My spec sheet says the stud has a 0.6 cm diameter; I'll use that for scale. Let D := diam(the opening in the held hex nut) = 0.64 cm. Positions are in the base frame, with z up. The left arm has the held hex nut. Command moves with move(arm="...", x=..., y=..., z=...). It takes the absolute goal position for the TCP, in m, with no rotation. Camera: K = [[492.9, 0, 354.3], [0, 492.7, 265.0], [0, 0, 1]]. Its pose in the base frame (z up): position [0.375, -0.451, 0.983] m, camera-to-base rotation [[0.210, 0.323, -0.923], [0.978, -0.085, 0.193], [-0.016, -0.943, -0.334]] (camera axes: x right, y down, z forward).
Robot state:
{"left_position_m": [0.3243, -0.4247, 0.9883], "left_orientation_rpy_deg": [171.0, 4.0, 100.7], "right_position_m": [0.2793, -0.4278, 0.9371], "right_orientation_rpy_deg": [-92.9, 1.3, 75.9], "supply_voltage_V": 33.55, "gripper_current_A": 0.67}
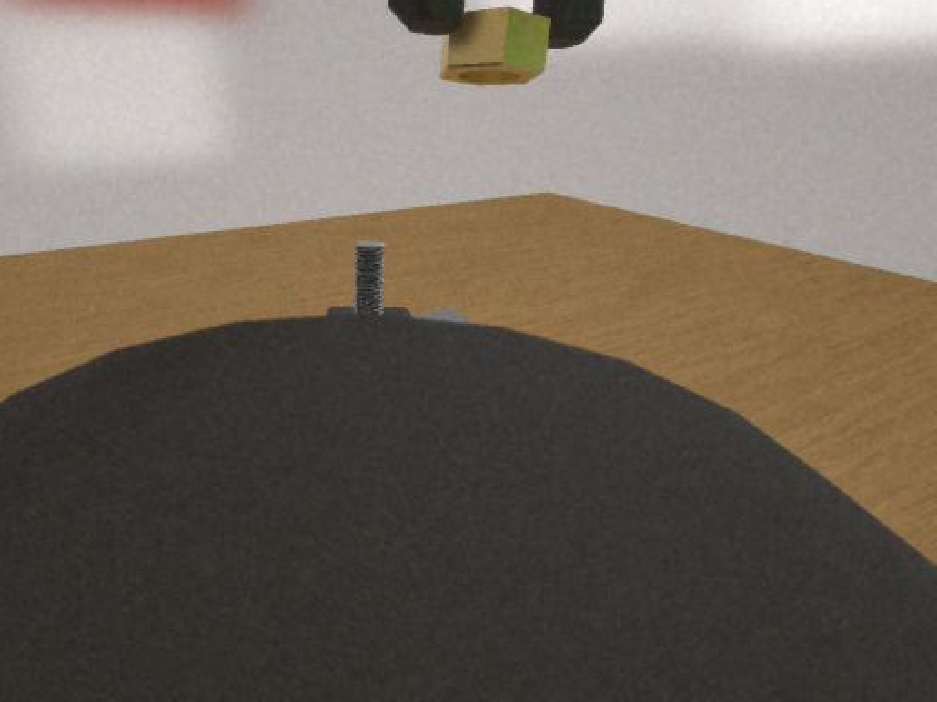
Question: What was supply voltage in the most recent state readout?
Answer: 33.55 V
